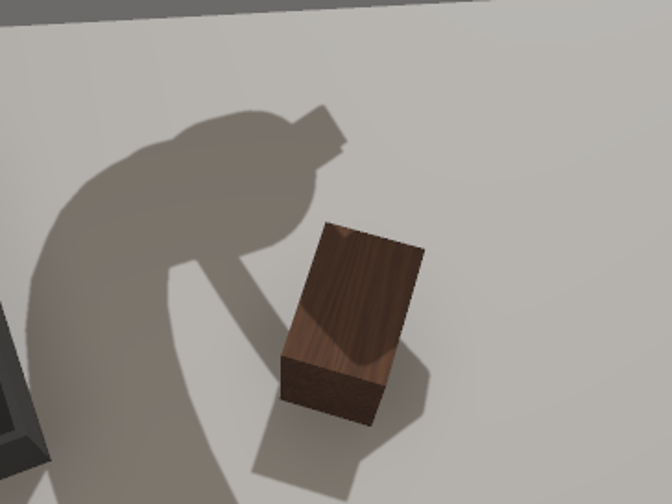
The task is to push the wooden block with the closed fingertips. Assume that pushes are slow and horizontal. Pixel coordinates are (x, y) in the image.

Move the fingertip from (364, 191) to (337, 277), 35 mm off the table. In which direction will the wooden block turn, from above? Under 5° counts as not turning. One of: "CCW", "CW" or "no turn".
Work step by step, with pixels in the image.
In the image, it goes mostly down.
The center of mass is at (349, 328). Projected to the push's height, it's at (350, 320).
The push's line passes left of the center of mass.
Pushing down, left of the center of mass, turns it counterclockwise.
Answer: CCW
